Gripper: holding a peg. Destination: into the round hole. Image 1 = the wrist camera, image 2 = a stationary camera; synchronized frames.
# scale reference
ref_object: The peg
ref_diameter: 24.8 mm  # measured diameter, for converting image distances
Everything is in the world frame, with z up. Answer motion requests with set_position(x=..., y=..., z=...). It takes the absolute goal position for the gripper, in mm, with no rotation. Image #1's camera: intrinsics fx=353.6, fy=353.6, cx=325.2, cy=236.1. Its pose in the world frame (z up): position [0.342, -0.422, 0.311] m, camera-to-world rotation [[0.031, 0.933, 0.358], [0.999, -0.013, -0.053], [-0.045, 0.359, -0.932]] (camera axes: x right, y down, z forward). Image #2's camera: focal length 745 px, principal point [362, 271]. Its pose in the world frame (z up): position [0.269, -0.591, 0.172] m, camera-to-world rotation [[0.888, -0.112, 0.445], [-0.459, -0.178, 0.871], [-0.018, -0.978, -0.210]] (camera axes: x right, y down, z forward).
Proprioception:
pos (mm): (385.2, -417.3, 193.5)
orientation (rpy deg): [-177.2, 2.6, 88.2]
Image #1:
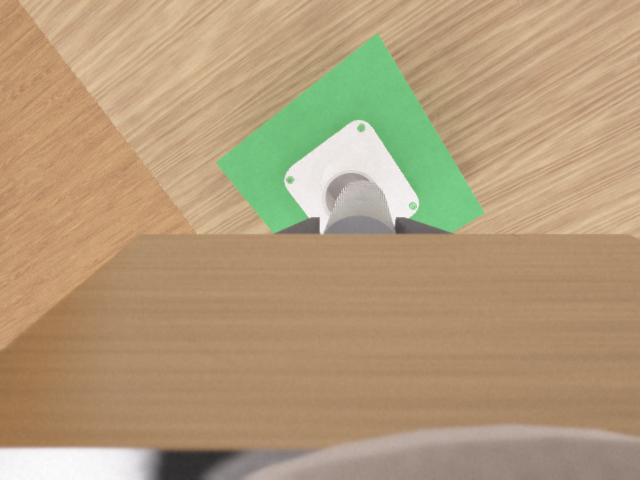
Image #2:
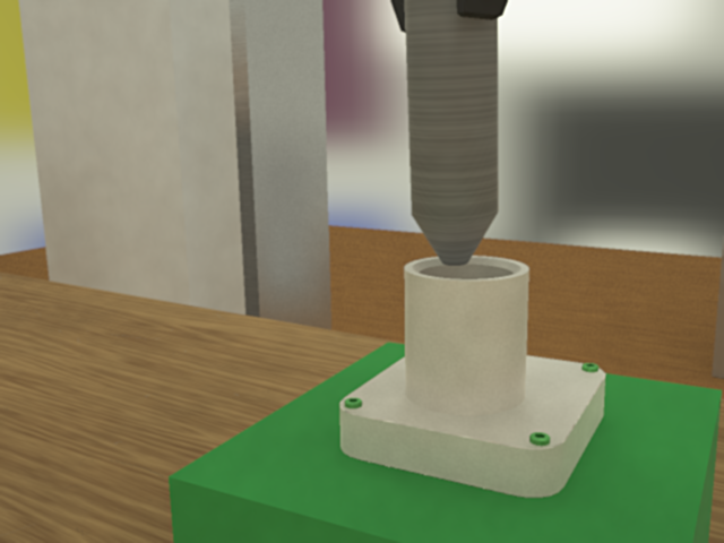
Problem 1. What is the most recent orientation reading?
[-177.2, 2.6, 88.2]
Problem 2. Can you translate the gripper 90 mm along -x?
set_position(x=295.2, y=-417.3, z=193.5)
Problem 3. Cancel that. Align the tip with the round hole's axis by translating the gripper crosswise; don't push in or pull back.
set_position(x=385.0, y=-423.1, z=193.5)
